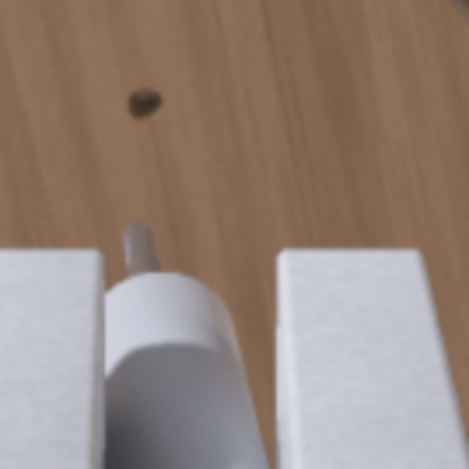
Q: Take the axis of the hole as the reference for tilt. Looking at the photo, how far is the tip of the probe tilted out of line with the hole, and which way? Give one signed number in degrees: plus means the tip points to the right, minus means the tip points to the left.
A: -4°
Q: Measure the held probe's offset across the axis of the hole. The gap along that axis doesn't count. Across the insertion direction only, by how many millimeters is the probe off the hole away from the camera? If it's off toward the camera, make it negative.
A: +4.7 mm
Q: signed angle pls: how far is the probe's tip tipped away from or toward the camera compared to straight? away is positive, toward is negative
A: +5°
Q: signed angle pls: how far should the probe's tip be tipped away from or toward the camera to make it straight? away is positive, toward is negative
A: -5°
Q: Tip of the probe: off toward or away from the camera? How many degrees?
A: Away, 5°
